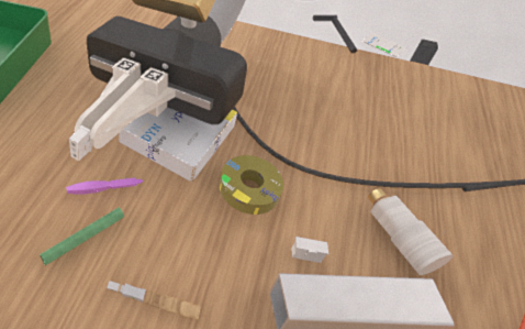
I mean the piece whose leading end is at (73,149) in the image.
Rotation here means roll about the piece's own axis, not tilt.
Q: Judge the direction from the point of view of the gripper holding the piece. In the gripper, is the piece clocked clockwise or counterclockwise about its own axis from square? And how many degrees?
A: 4.3 degrees counterclockwise
